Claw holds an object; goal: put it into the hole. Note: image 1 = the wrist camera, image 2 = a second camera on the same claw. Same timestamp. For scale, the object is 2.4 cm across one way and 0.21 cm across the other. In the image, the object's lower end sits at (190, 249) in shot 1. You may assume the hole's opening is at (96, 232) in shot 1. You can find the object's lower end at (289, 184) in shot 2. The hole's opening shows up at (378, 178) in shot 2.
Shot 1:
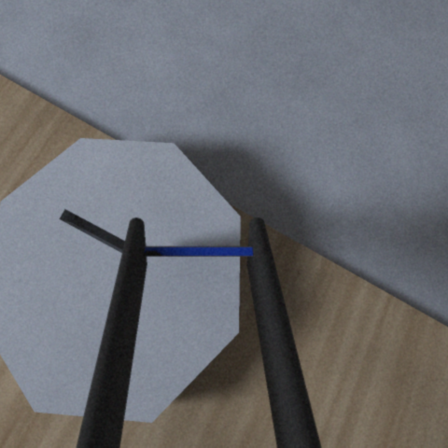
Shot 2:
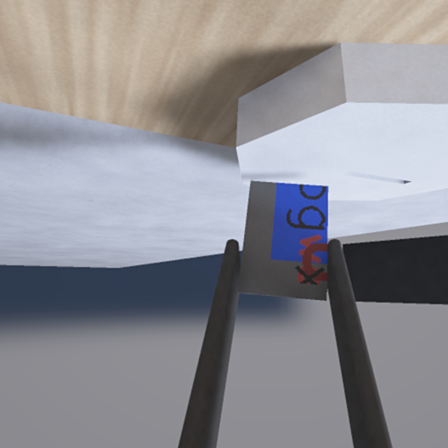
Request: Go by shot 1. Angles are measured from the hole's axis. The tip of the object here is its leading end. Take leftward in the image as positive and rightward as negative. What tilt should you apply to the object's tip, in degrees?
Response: -5°
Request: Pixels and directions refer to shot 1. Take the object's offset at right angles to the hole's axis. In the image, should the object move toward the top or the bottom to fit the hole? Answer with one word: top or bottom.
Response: top
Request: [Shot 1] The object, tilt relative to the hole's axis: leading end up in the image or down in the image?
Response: up
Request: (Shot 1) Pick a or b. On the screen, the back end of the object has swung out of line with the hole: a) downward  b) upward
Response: a
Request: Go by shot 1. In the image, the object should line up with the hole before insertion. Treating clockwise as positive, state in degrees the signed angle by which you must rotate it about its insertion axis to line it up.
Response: +26°
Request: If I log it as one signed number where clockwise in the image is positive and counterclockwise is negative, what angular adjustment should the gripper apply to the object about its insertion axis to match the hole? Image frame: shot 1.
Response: 26°
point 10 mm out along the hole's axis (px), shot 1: (87, 230)
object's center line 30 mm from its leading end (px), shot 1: (198, 251)
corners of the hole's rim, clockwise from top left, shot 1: (65, 208), (134, 245), (128, 257), (58, 219)
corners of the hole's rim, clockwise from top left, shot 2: (343, 174), (350, 171), (412, 181), (404, 184)
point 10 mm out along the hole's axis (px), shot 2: (382, 208)
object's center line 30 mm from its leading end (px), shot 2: (282, 288)
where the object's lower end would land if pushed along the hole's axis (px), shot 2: (288, 174)
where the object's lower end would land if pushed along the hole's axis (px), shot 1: (190, 249)
